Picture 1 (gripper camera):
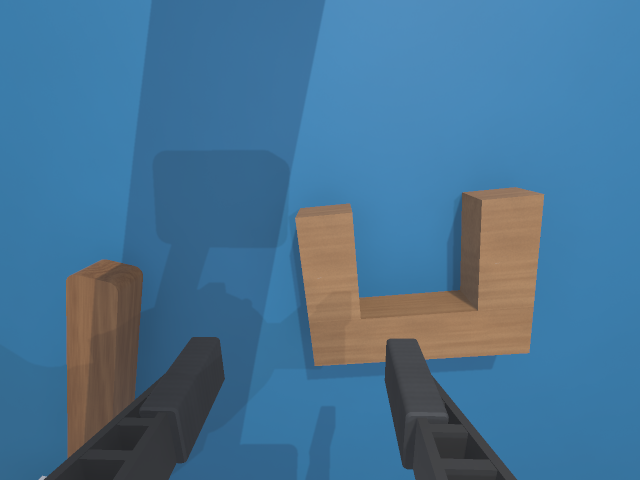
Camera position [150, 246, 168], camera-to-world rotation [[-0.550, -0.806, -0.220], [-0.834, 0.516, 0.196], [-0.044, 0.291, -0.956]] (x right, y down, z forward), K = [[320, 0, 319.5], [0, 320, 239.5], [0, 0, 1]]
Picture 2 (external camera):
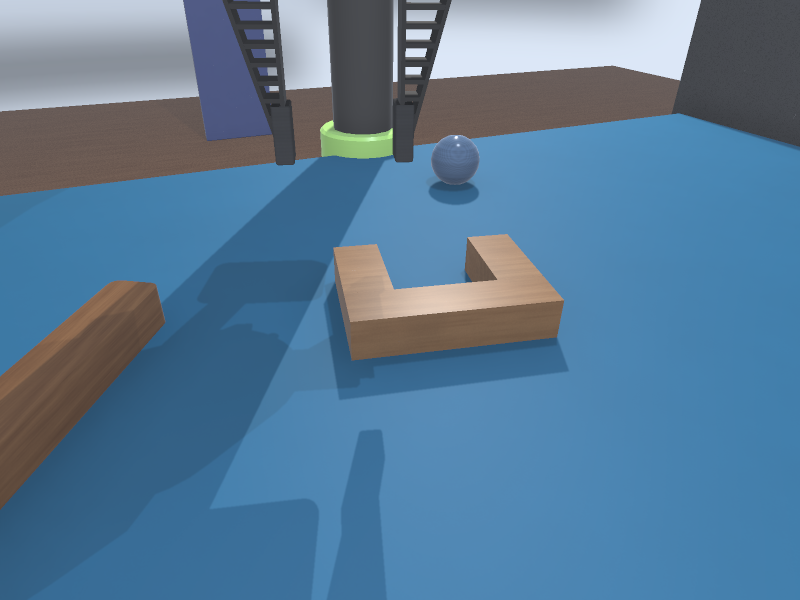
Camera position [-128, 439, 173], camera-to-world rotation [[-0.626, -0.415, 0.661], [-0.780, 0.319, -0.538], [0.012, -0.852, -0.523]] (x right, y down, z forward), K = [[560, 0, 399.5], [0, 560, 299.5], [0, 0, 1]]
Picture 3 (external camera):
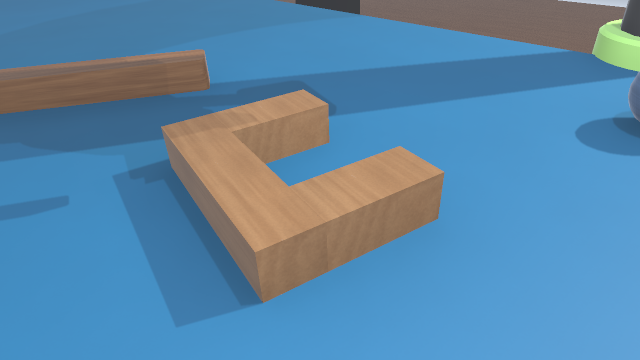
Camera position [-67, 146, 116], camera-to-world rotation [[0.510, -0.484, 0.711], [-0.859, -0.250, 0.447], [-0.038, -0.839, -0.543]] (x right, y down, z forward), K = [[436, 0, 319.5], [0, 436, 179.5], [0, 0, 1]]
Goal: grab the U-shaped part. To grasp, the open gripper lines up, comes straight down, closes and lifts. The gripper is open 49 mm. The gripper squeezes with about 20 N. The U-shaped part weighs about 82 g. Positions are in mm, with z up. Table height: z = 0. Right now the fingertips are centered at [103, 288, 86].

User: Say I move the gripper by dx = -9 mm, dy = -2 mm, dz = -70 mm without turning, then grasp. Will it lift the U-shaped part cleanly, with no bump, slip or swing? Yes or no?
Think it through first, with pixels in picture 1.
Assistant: Open fingertips: [281, 282] and [376, 282]
Their height above the table: 16 mm
Way in: clear.
The fingers overlap it by 7 mm from their tips.
Width at the pads: 27 mm
Once gripped, the pads press on it about 5° from head-on.
Weight: about 82 g
Center of mass: [412, 291], 44 mm horizontally from the middle of where it's gripped
The pads can hold that.
Answer: Yes

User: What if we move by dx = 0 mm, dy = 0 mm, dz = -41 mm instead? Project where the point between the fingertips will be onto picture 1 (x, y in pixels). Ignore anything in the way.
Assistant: [312, 297]
